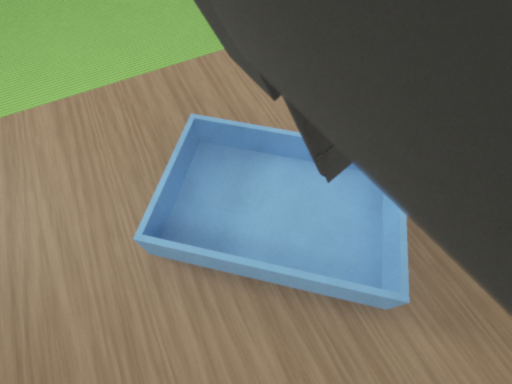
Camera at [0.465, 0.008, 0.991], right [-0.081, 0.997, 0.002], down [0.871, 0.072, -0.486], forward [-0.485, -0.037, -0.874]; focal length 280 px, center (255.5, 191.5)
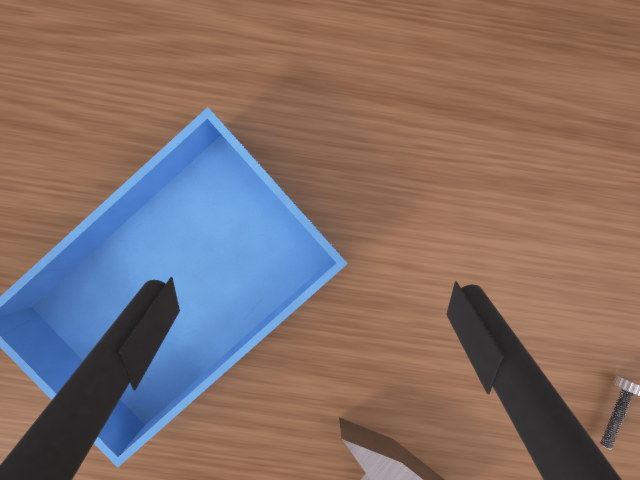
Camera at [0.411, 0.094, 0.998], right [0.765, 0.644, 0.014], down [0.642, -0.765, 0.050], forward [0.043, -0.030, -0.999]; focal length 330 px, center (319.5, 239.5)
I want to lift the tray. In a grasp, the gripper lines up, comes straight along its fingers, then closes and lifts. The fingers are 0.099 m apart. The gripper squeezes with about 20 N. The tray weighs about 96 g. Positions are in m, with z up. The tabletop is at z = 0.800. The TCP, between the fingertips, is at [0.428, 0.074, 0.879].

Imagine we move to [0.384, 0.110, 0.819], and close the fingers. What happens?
It's held firmly, and lifts cleanly.
